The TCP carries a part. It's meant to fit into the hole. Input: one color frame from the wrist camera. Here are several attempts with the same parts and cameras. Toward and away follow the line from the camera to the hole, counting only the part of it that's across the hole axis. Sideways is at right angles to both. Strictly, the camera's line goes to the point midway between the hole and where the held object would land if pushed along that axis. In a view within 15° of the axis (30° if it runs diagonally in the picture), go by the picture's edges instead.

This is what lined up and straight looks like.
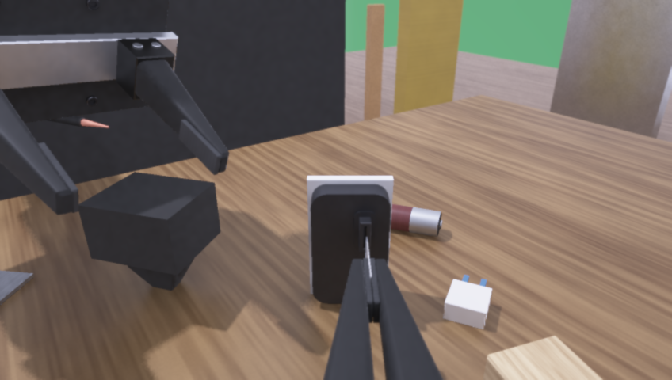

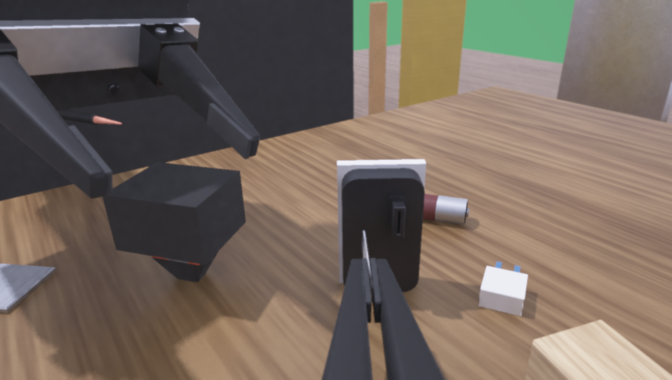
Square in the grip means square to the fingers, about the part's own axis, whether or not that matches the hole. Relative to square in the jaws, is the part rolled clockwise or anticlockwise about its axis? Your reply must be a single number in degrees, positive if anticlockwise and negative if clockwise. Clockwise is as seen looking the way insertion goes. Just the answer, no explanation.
-1
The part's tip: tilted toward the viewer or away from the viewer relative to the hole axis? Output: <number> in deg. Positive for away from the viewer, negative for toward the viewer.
-20
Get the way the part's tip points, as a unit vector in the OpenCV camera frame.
[-0.07, -0.71, 0.71]

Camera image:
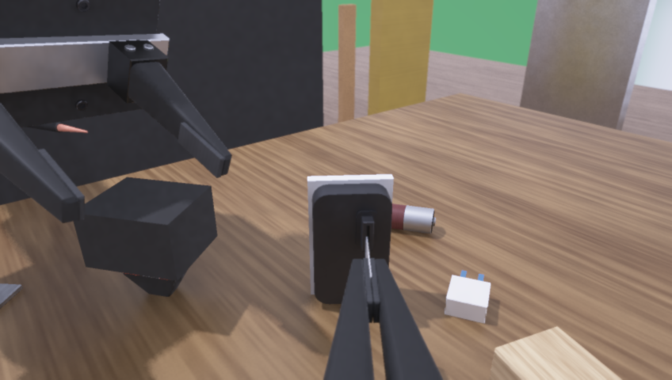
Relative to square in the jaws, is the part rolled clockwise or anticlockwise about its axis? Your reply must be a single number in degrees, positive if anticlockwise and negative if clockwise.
0
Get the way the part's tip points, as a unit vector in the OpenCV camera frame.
[0.00, -0.43, 0.90]

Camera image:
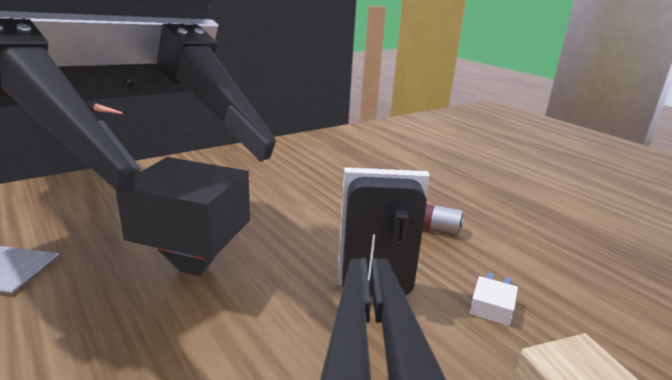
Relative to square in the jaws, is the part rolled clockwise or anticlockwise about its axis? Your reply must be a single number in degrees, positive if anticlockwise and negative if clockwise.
-1
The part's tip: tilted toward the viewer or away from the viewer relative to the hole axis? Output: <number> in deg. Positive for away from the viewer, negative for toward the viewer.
-5
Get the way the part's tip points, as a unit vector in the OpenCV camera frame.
[0.14, -0.53, 0.84]

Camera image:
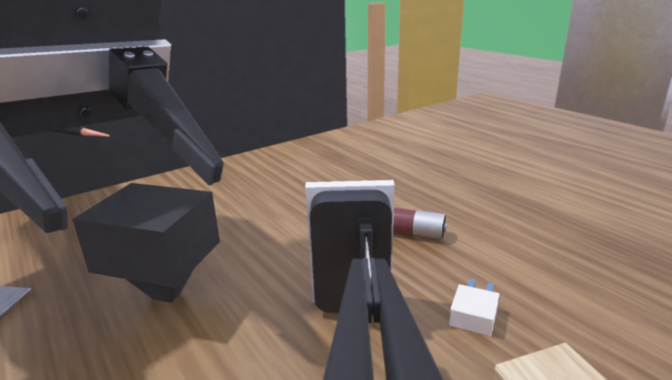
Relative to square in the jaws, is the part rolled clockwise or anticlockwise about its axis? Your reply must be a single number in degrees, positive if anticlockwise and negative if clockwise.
2
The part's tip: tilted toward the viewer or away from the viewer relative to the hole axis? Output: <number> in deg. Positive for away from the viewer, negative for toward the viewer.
0
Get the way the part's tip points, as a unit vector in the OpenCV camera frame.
[0.00, -0.43, 0.90]

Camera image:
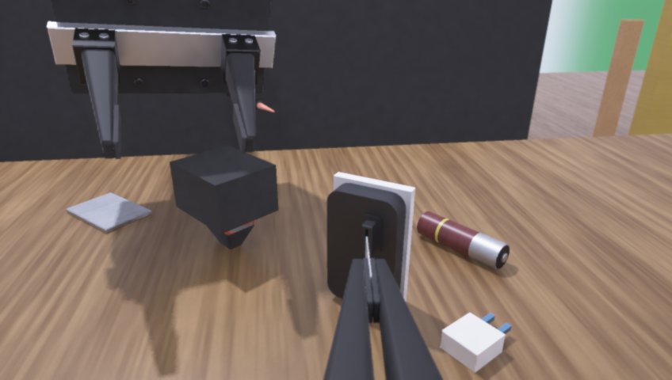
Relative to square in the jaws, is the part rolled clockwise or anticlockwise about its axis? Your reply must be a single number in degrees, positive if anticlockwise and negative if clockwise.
0
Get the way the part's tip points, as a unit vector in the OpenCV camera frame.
[0.00, -0.43, 0.90]

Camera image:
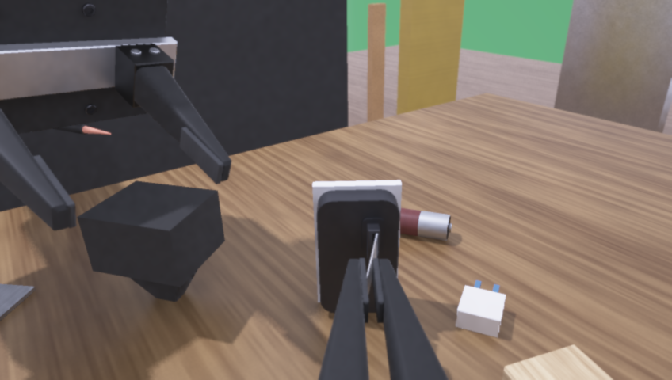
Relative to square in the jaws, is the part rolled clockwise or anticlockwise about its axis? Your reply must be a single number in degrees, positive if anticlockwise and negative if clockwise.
4
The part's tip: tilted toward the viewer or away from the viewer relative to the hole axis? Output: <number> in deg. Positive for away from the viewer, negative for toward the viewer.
-9
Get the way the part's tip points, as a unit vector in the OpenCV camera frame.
[0.22, -0.58, 0.78]

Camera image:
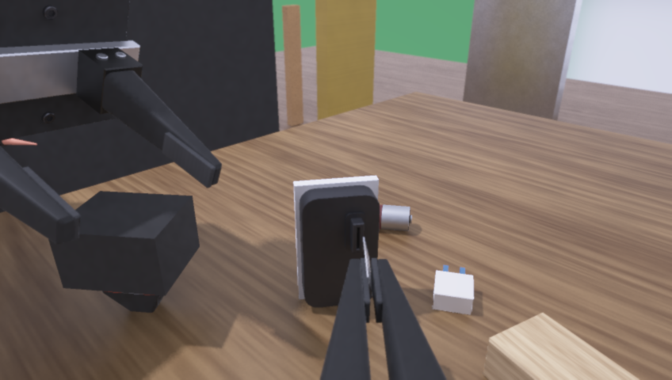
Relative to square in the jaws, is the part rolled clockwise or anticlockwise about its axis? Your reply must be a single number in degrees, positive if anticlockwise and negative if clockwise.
13
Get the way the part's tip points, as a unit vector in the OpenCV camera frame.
[0.00, -0.43, 0.90]
